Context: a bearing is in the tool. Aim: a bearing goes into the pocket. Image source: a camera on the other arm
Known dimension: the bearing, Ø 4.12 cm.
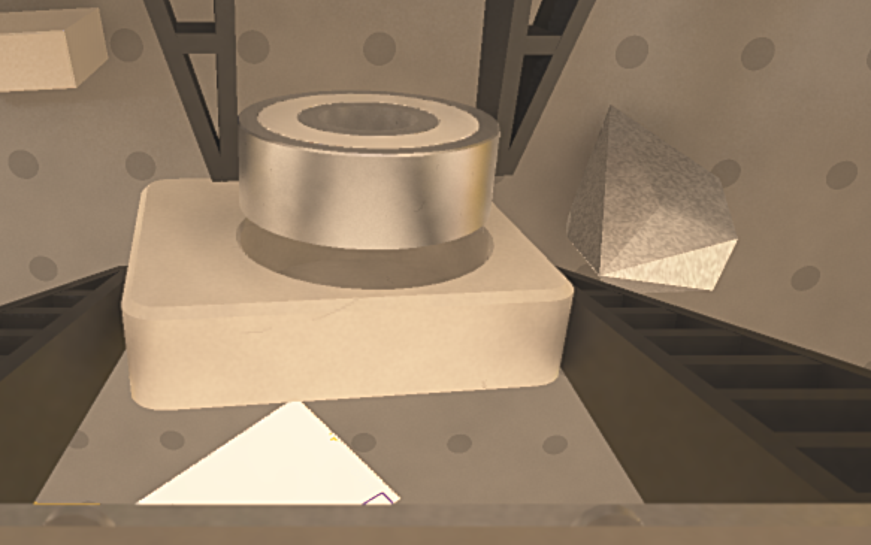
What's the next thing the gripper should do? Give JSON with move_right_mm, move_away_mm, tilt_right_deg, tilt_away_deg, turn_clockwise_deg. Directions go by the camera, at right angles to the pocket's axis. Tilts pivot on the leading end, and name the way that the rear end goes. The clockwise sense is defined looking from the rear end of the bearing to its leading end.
{"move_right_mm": 0.3, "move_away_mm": -0.3, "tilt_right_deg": 0, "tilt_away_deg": 0, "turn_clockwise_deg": 0}
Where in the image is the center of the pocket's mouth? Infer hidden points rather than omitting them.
(364, 233)
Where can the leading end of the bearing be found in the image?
(364, 201)
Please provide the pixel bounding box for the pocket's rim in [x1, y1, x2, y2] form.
[240, 192, 489, 287]
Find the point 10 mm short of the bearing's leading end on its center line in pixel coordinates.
(367, 141)
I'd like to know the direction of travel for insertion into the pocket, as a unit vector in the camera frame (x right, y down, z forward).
[-0.03, 0.89, 0.46]
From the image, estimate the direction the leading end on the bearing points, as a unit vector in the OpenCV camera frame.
[-0.02, 0.89, 0.46]
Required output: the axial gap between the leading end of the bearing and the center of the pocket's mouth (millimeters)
5.7 mm
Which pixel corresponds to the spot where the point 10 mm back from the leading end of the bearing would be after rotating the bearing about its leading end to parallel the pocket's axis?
(367, 141)
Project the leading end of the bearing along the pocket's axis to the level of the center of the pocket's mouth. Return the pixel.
(362, 233)
